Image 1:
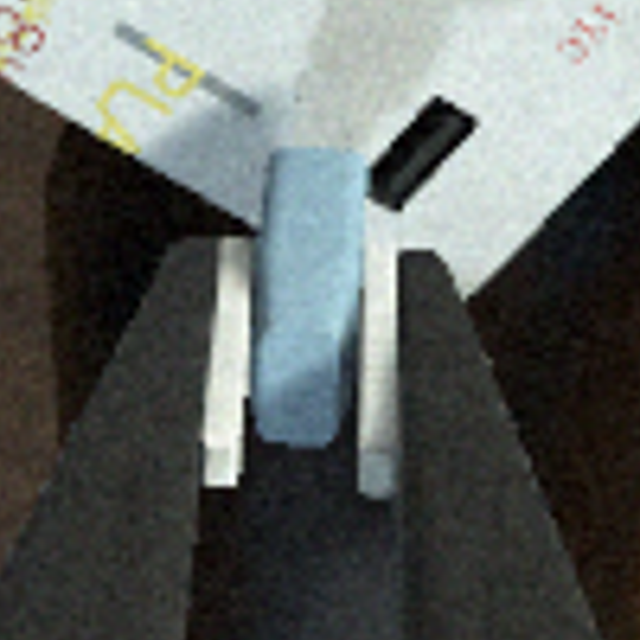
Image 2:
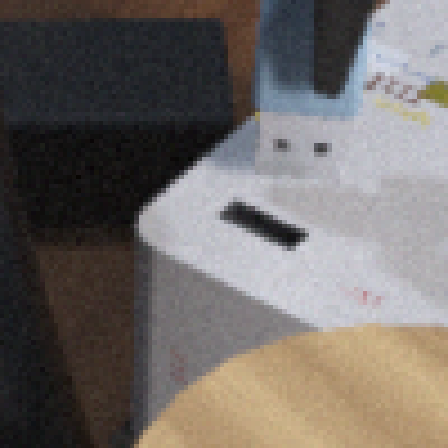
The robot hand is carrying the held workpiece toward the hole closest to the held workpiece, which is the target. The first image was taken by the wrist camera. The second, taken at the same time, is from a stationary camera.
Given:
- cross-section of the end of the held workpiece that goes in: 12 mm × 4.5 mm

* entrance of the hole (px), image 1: [415, 155]
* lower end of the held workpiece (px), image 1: [324, 134]
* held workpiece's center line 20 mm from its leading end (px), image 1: [308, 286]
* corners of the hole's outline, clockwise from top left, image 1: [435, 93], [482, 121], [396, 215], [350, 188]
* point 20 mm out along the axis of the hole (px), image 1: [404, 311]
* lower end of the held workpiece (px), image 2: [298, 169]
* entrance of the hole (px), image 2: [263, 224]
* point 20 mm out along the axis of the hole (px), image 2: [270, 105]
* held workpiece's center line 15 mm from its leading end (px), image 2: [308, 81]
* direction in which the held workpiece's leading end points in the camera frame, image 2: [-0.08, 0.82, 0.57]
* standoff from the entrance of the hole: 3.9 mm
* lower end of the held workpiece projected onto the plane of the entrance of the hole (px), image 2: [296, 191]
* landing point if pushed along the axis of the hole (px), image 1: [327, 106]

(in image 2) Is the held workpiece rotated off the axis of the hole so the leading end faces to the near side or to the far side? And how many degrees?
far side, 1 deg

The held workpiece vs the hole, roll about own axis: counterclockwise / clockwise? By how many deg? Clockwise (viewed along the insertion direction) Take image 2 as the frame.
counterclockwise, 32 deg

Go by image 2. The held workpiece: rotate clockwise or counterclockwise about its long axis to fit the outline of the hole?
clockwise

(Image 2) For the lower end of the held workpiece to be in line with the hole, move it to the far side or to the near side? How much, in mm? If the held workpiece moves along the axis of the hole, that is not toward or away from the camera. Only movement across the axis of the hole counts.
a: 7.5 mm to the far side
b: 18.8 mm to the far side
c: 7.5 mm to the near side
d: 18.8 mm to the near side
c

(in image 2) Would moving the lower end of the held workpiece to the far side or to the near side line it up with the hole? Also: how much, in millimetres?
near side, 7.5 mm

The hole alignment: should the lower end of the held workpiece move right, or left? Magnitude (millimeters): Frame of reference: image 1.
right, 7.6 mm
